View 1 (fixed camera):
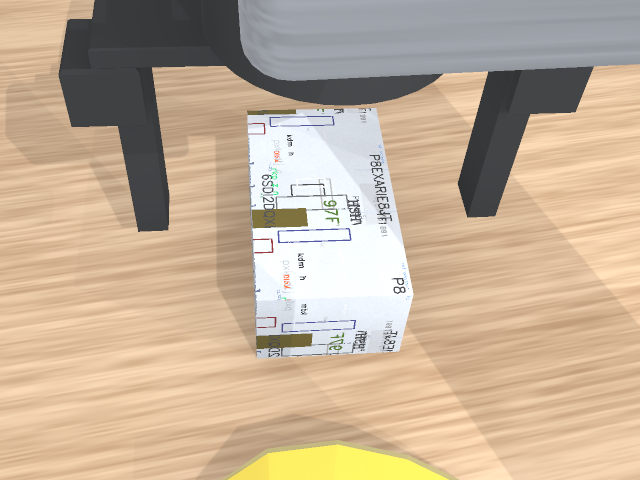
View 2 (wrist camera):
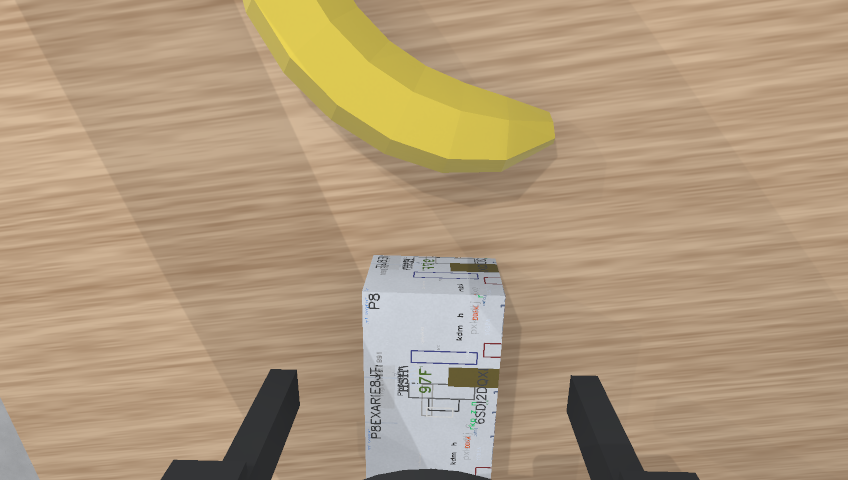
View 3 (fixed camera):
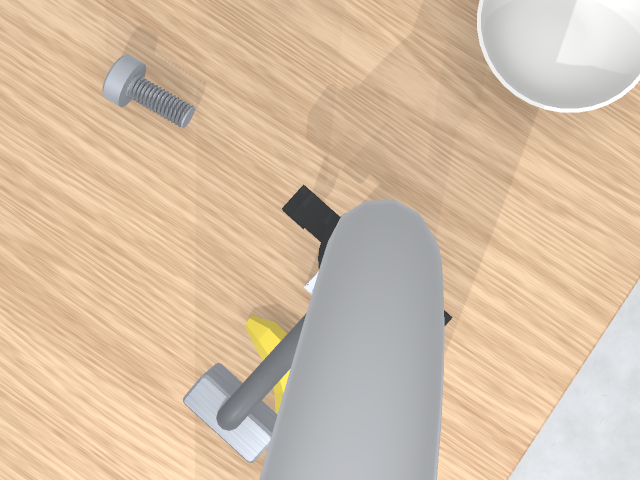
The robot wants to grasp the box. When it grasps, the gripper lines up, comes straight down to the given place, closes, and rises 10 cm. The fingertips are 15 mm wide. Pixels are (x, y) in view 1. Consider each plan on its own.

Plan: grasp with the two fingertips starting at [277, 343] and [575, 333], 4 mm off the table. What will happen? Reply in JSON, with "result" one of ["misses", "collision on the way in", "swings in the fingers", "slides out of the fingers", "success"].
{"result": "collision on the way in"}

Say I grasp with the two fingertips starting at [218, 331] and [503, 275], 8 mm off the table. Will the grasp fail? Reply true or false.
false

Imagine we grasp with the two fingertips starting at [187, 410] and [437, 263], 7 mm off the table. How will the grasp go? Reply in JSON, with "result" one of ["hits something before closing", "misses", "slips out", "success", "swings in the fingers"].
{"result": "slips out"}

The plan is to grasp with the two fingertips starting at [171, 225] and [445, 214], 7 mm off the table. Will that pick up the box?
Yes

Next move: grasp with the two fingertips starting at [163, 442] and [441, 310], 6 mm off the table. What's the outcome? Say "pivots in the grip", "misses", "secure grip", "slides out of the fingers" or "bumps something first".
slides out of the fingers

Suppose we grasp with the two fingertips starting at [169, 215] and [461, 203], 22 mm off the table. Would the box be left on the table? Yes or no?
No

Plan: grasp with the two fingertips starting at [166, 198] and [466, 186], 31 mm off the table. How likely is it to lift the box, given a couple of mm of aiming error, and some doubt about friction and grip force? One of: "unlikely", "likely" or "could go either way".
could go either way

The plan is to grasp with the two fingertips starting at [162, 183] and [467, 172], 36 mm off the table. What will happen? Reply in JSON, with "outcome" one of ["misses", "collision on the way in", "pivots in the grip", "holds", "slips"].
{"outcome": "misses"}

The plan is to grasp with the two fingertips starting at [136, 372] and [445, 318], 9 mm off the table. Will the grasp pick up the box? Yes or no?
No

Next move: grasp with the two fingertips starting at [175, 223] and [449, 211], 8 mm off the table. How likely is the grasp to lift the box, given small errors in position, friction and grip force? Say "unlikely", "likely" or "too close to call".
likely

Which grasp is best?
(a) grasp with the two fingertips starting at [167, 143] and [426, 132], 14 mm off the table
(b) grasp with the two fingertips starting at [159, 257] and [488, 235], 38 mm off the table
(a)

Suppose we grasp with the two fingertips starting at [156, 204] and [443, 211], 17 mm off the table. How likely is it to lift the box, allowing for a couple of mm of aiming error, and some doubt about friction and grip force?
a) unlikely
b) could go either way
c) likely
c
